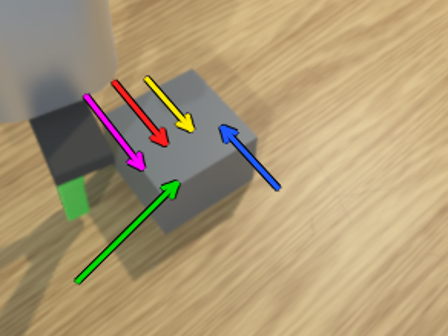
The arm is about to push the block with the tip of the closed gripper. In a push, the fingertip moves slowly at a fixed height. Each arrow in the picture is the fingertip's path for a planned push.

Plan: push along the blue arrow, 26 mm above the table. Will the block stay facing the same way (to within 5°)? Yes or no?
No
